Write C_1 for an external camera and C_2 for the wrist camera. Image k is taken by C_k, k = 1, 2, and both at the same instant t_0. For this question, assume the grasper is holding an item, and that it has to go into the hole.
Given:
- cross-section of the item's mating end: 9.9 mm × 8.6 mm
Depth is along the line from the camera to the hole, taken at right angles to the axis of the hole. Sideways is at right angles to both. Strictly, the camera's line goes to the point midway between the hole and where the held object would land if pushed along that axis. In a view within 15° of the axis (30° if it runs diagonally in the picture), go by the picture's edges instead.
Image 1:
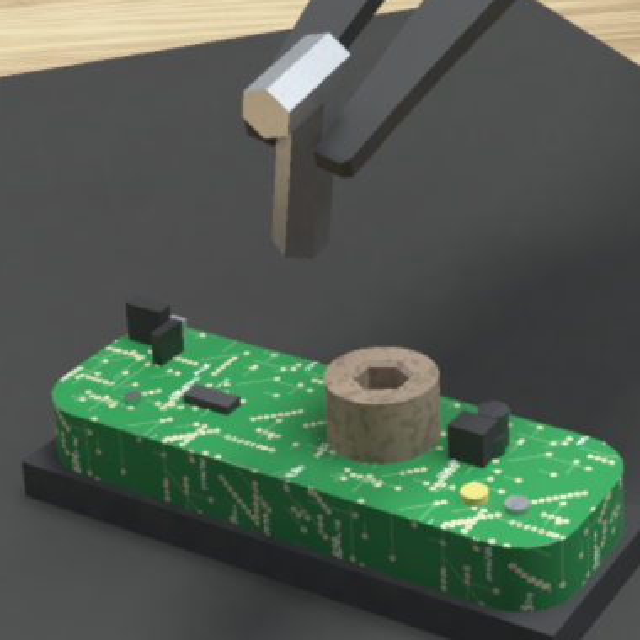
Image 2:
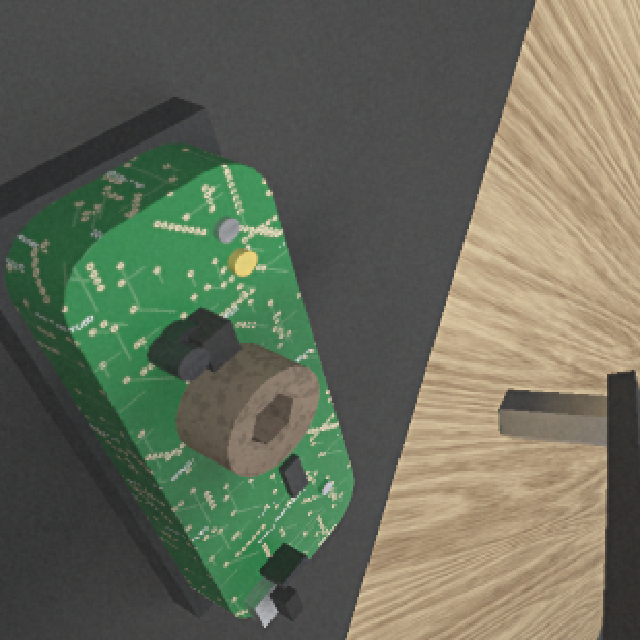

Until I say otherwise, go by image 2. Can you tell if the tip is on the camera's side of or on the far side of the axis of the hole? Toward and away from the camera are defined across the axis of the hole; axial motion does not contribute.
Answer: far side
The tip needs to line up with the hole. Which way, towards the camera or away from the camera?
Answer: towards
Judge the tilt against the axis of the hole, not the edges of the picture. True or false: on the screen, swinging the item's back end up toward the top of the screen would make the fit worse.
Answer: True
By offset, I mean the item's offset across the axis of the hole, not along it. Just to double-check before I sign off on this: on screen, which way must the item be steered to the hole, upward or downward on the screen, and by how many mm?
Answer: Downward, 19.3 mm
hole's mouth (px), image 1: (381, 374)
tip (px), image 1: (300, 243)
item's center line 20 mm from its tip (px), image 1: (305, 156)
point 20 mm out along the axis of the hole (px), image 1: (377, 280)
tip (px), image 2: (506, 413)
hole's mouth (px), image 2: (276, 420)
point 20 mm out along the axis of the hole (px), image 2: (360, 463)
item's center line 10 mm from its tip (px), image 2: (553, 417)
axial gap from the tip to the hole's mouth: 37.0 mm
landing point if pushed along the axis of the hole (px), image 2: (358, 346)
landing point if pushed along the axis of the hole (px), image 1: (309, 428)
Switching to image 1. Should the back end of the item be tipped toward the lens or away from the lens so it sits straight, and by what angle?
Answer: Away from the lens, 17°
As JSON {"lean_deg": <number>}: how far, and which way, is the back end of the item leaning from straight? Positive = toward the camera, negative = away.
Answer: {"lean_deg": 17}
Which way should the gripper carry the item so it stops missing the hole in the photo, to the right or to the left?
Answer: It should carry it to the right.
